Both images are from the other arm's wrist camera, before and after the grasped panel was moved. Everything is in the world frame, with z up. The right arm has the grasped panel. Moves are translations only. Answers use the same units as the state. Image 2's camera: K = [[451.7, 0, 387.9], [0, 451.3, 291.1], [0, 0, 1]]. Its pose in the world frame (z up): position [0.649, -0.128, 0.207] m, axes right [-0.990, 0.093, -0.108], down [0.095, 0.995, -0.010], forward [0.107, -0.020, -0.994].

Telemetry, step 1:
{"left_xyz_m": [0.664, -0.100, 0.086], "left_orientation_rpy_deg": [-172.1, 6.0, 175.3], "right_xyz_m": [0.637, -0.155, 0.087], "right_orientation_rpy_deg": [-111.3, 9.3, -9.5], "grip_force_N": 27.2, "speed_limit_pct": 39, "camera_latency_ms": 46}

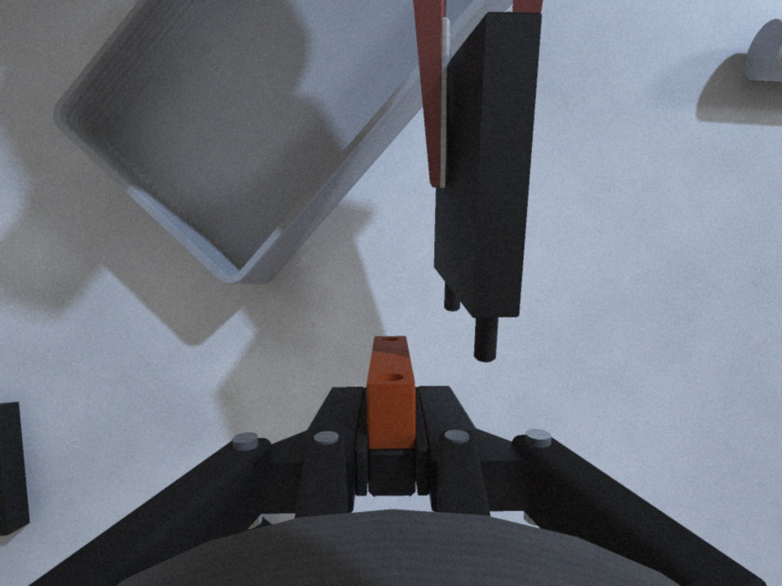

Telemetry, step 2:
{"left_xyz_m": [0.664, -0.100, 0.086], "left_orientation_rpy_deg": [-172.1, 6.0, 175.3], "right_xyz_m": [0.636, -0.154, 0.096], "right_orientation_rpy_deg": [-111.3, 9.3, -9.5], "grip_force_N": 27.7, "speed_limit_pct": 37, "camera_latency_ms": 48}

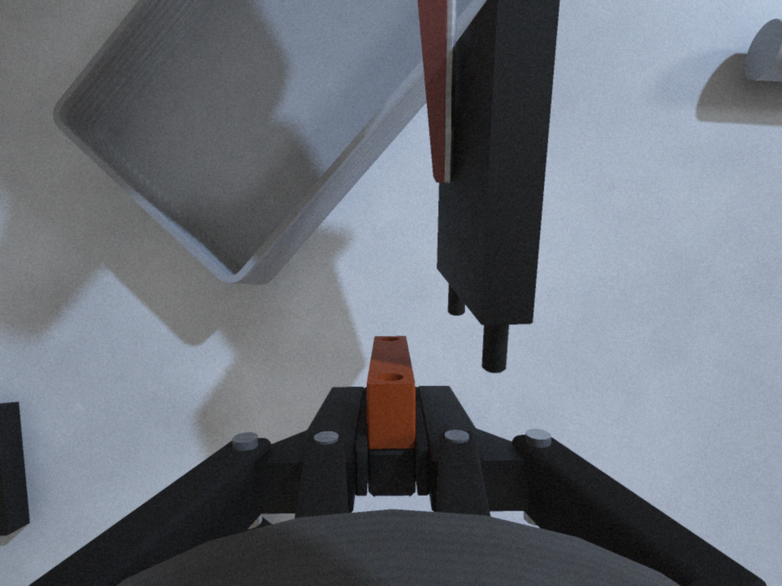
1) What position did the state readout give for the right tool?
[0.636, -0.154, 0.096]
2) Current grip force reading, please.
27.7 N
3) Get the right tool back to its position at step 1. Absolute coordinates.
[0.637, -0.155, 0.087]
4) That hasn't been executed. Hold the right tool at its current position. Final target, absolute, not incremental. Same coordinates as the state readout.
[0.636, -0.154, 0.096]
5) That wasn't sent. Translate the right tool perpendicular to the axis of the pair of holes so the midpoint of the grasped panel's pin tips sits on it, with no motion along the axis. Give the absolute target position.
[0.657, -0.155, 0.101]
